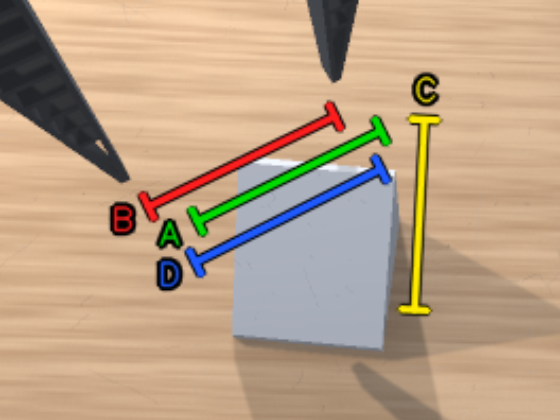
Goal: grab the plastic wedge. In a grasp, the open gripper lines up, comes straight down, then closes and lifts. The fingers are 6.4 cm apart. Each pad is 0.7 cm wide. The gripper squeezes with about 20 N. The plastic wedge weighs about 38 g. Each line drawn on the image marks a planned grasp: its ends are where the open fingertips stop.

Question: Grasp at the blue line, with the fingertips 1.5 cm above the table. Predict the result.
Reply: It slips out as the fingers close.
